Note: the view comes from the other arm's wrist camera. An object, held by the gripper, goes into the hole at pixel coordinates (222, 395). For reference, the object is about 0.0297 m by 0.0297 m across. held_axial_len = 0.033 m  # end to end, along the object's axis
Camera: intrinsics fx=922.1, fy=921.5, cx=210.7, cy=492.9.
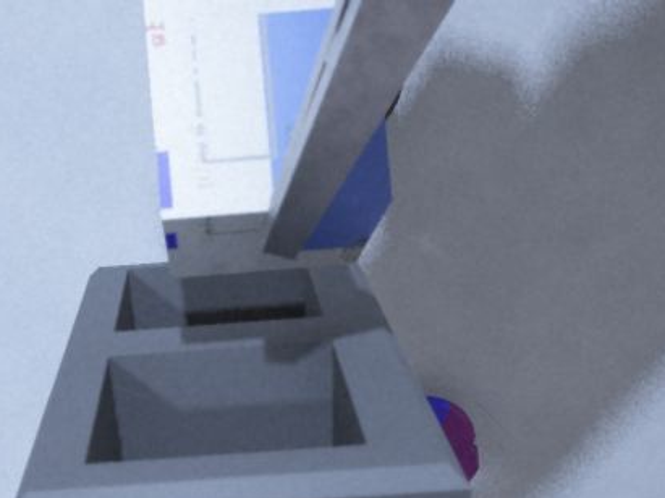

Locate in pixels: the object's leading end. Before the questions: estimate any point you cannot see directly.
(269, 243)

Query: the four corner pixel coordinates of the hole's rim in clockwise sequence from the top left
(108, 356), (332, 340), (367, 444), (84, 464)

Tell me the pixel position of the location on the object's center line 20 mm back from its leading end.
(257, 106)

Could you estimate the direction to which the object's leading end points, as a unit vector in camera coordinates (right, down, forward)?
[0.08, 1.00, -0.02]

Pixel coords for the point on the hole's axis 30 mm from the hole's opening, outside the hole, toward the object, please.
(205, 166)

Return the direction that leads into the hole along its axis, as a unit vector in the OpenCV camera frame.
[0.07, 0.86, 0.51]

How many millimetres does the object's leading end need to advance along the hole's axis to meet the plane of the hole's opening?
15.1 mm

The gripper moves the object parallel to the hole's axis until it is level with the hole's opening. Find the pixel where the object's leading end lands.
(273, 342)

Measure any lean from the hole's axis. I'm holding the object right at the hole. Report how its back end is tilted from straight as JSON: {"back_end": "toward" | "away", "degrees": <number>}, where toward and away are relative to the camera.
{"back_end": "away", "degrees": 32}

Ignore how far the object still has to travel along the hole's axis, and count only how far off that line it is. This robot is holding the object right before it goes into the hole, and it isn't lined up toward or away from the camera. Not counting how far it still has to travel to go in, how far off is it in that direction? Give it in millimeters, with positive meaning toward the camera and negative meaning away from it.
-18.2 mm

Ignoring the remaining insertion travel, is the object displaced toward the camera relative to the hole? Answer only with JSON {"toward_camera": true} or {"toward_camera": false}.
{"toward_camera": false}

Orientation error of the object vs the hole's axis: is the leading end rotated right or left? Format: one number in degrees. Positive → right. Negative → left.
+2

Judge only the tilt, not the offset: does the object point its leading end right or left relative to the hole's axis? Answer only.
right

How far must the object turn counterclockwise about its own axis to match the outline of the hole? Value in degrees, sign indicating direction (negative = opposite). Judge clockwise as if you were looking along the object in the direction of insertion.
-2

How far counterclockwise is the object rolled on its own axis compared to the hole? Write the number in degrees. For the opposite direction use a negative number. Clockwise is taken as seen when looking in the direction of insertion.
+2
